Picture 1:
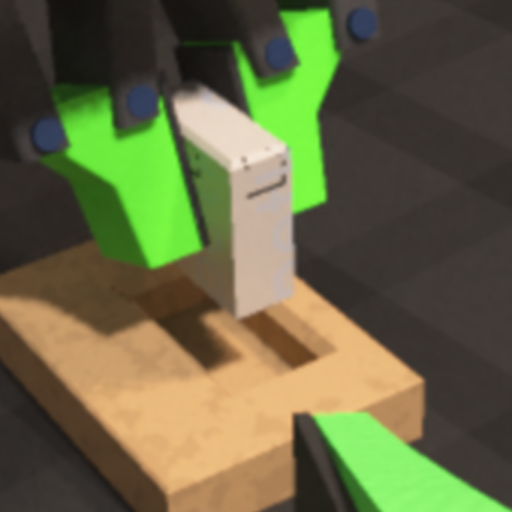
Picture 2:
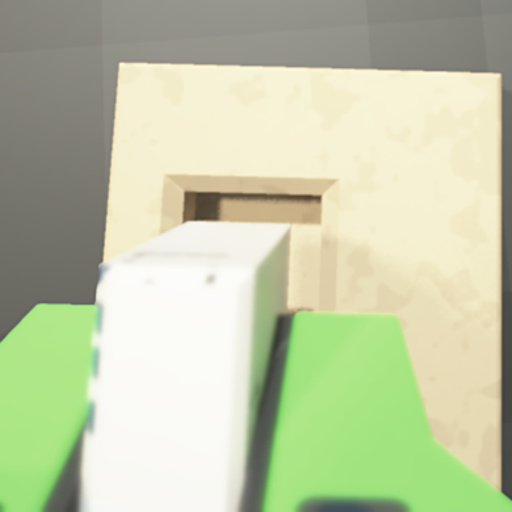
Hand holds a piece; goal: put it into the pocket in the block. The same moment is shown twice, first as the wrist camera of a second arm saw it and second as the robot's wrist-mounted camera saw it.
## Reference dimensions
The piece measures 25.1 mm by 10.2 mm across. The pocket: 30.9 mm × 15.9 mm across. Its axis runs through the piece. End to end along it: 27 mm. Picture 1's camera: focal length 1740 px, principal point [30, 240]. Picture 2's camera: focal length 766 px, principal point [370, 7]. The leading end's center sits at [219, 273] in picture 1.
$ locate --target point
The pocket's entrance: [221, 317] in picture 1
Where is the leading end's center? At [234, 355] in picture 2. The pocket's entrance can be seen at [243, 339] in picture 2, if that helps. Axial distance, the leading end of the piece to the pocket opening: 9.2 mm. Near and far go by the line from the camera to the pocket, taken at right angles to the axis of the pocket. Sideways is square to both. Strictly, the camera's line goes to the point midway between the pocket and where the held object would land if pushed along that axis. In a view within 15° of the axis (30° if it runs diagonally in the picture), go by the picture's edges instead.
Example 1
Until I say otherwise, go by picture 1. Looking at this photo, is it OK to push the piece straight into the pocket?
Yes. It's lined up and straight, so slide it straight in.

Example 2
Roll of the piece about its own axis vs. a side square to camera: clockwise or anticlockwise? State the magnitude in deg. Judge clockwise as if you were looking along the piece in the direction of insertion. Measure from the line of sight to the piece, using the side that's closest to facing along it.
Anticlockwise, 31 degrees

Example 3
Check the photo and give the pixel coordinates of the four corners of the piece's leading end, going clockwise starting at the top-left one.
[157, 247], [201, 230], [285, 300], [238, 319]

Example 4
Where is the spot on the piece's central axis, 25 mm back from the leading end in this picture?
[212, 133]

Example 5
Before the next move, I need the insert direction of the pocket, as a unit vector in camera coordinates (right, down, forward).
[0.10, 0.83, 0.55]

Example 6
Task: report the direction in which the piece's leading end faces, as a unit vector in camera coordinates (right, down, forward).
[0.10, 0.83, 0.55]

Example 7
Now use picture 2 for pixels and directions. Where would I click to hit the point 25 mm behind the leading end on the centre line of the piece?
[169, 463]

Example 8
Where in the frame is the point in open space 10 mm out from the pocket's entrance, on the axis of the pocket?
[227, 366]

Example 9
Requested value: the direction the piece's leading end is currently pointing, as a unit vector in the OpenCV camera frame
[-0.01, 0.16, 0.99]

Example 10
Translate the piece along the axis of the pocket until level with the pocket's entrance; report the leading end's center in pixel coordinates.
[248, 331]

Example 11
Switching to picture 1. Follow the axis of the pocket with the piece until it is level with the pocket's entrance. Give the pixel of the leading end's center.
[221, 321]
